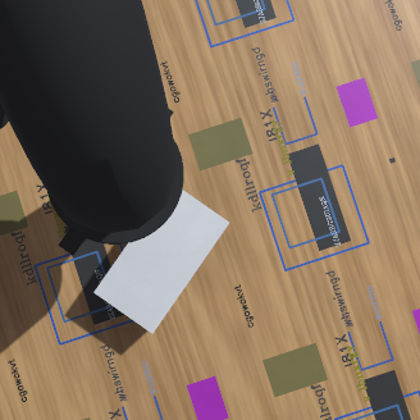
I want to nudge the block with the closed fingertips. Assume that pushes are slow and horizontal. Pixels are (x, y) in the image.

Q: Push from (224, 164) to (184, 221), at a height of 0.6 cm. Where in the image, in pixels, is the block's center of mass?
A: (161, 256)

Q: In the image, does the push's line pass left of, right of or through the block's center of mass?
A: Through it

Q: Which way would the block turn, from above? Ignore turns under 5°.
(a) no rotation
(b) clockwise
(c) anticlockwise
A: a
